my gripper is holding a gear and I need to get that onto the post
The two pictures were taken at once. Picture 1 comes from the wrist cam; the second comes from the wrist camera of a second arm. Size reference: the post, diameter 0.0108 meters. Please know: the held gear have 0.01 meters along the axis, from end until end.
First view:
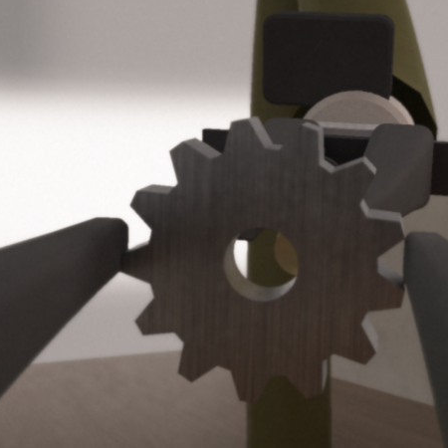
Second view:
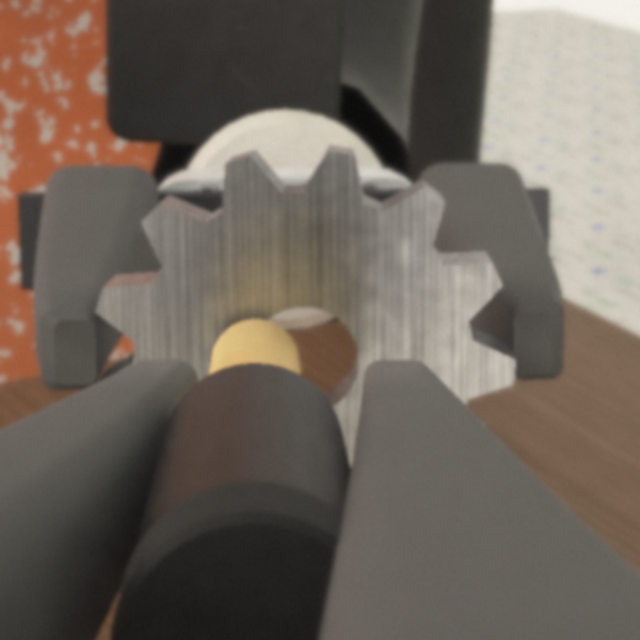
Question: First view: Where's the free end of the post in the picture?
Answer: (301, 249)
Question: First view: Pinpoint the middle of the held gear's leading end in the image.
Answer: (269, 253)
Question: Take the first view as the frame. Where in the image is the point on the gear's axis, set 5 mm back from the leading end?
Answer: (265, 258)
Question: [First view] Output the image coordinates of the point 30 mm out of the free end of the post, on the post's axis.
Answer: (290, 294)
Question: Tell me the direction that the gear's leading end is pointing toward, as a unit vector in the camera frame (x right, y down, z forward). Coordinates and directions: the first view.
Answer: [0.09, -0.13, 0.99]
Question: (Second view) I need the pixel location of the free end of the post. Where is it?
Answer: (255, 361)
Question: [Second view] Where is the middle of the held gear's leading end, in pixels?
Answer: (304, 361)
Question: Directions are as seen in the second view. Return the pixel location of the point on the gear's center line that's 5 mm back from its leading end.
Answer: (305, 352)
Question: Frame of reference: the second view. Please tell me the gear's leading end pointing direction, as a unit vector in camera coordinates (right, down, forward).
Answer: [0.03, 0.15, -0.99]
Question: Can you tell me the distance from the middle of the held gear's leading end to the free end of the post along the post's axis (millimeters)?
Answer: 2.0 mm
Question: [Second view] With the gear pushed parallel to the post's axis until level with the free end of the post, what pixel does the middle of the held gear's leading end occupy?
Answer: (304, 364)
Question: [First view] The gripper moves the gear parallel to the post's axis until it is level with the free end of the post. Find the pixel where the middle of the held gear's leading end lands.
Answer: (270, 250)
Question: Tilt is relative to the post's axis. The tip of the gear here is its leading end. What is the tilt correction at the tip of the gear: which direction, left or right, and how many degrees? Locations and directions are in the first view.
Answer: Left, 4°
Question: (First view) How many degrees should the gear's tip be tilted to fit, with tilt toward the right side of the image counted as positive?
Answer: -4°
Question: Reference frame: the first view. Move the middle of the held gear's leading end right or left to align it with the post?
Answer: Right
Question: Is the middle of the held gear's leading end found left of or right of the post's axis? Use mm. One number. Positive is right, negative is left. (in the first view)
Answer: -6.2
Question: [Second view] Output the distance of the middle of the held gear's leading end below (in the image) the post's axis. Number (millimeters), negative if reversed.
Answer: 0.5
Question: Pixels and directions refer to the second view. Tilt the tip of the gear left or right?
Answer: Right
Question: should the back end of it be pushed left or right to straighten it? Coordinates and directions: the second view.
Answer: left
